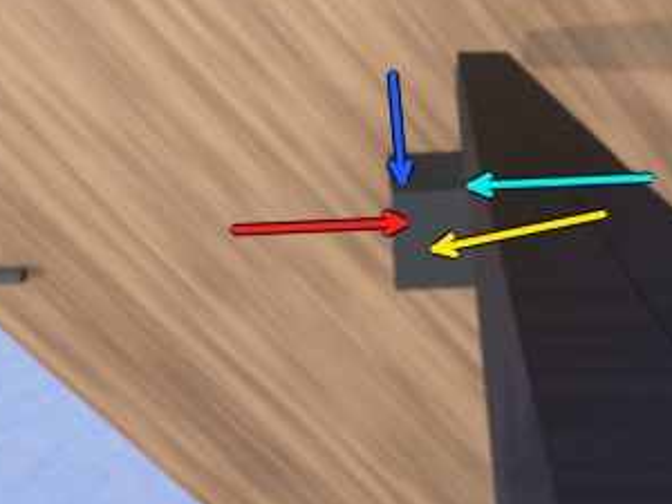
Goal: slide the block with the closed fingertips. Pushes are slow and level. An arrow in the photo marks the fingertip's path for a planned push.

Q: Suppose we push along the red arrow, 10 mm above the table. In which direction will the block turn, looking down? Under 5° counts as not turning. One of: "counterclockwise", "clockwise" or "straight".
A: straight
